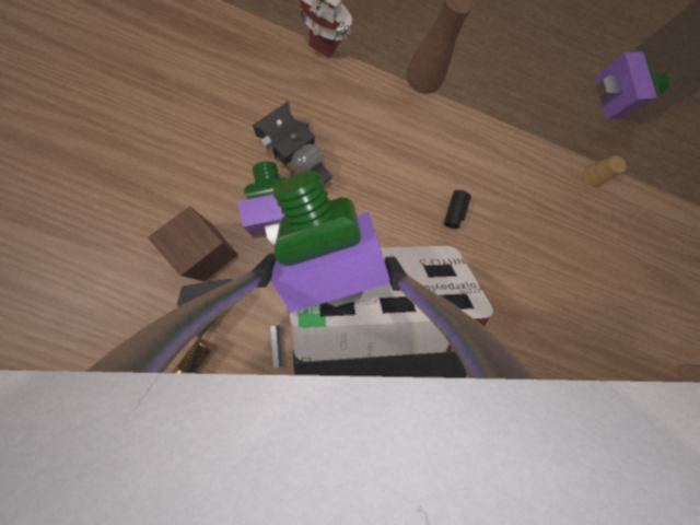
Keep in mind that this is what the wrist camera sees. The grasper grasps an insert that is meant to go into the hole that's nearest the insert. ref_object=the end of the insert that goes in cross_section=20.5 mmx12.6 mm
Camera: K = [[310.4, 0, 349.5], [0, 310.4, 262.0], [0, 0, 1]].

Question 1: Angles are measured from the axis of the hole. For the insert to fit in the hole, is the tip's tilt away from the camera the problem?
No
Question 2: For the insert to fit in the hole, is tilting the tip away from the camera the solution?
Yes
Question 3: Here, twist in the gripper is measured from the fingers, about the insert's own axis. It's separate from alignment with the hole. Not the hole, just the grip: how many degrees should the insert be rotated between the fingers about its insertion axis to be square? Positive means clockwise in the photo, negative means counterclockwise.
5°
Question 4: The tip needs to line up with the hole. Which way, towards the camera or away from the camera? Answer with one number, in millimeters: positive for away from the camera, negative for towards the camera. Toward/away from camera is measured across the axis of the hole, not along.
0
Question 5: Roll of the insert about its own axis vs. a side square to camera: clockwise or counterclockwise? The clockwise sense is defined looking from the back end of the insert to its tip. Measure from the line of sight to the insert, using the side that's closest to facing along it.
clockwise
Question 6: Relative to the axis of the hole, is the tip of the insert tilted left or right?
right
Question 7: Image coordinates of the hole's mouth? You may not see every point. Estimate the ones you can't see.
(337, 307)
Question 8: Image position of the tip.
(347, 297)
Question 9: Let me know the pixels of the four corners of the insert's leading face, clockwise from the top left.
(335, 295), (358, 288), (360, 299), (335, 306)
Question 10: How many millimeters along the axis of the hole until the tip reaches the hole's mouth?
10 mm
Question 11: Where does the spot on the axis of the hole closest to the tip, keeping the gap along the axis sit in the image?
(337, 296)
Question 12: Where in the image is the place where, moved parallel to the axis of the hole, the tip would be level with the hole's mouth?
(346, 308)
